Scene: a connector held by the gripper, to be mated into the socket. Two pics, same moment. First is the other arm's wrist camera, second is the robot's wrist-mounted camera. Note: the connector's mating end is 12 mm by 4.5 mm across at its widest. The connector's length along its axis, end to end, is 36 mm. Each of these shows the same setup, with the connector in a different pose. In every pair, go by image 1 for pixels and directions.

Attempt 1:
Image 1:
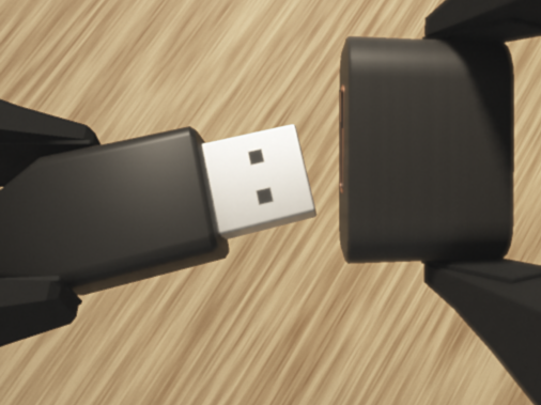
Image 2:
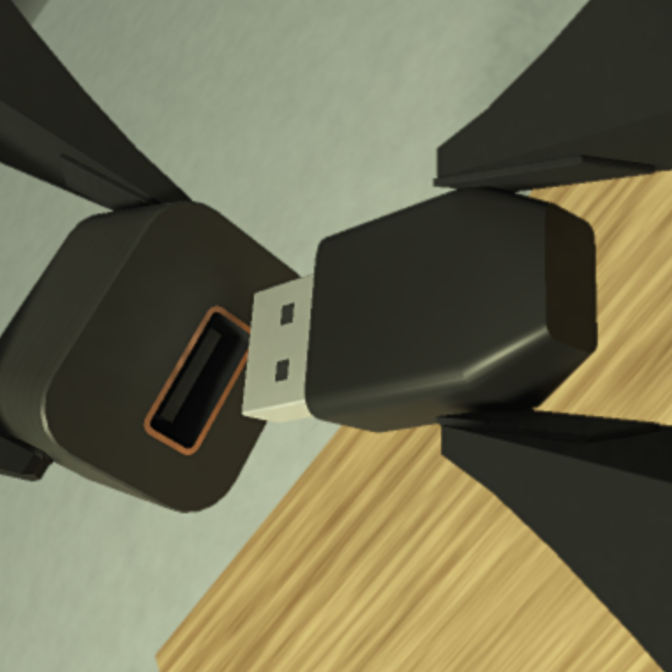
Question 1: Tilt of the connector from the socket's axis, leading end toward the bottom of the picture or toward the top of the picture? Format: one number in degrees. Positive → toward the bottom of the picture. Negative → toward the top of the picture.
-13
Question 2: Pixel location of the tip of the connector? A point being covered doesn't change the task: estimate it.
[306, 170]
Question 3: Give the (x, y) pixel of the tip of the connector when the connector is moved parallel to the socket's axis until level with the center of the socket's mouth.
[341, 170]

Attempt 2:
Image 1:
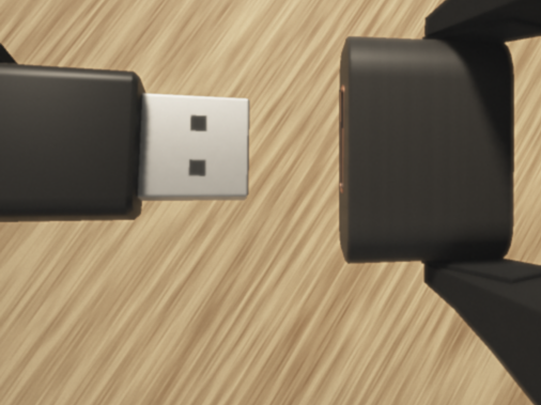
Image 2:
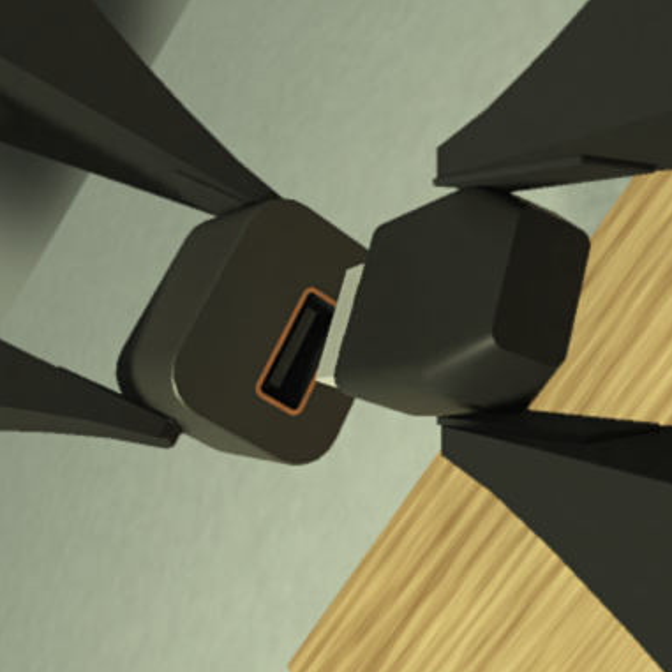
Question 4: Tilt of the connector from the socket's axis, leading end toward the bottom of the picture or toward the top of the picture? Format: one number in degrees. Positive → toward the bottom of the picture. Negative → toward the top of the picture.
1
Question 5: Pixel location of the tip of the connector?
[248, 150]
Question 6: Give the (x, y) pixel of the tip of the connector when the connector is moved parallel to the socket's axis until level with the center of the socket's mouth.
[342, 150]
